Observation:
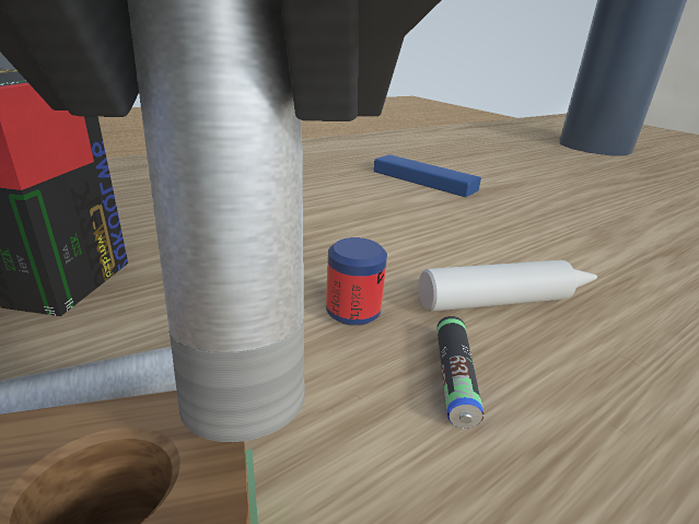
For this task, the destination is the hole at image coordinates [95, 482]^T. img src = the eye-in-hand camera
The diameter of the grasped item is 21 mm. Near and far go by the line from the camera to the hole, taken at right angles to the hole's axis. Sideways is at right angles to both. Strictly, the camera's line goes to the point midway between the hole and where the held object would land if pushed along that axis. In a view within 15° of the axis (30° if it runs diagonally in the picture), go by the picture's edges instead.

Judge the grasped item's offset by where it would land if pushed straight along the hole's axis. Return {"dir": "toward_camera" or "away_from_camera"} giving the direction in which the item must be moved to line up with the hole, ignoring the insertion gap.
{"dir": "toward_camera"}
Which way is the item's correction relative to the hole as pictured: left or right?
Left
